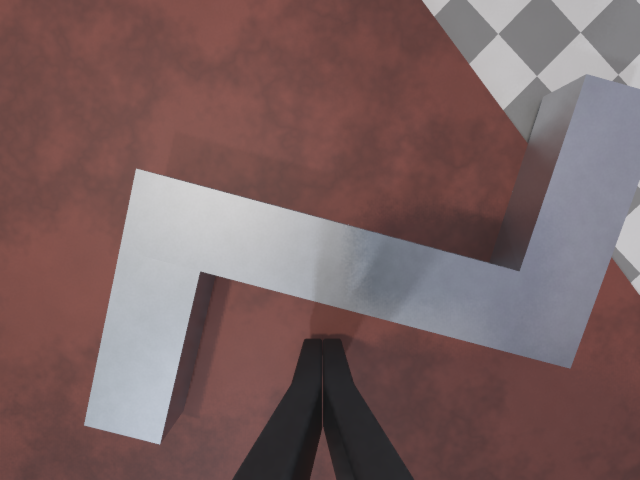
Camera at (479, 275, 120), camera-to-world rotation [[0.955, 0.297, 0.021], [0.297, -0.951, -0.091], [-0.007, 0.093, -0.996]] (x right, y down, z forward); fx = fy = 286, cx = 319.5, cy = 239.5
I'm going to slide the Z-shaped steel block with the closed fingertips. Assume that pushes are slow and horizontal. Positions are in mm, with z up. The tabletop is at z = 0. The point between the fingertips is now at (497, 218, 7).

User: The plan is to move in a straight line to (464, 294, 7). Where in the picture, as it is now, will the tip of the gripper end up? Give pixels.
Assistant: (299, 152)

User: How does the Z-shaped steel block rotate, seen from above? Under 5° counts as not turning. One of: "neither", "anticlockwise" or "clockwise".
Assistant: clockwise

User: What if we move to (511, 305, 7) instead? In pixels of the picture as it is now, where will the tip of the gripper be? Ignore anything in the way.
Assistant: (423, 162)

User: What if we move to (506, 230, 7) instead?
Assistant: (352, 337)

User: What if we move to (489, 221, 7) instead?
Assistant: (306, 345)

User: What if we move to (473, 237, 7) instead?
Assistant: (281, 298)
